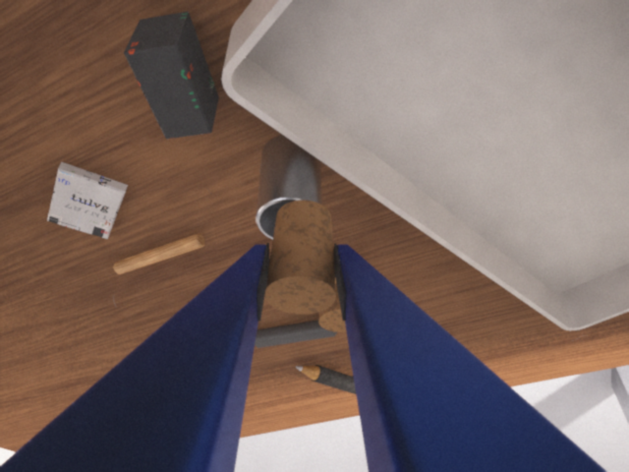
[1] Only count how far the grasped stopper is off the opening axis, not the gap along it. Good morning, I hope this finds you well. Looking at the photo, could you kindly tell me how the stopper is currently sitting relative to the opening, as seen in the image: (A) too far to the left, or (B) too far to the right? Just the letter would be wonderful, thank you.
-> B
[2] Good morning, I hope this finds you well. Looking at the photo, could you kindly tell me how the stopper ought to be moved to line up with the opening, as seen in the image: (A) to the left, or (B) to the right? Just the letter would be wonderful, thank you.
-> A
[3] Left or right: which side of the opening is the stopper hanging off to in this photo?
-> right
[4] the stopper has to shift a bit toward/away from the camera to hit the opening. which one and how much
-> away, 4 mm
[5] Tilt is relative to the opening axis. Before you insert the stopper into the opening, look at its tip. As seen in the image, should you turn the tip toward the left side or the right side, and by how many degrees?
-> The left side, 2 degrees
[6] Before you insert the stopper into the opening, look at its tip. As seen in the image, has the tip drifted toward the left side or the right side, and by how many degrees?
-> The right side, 2 degrees
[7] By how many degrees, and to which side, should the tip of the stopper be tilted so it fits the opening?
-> 2° to the left
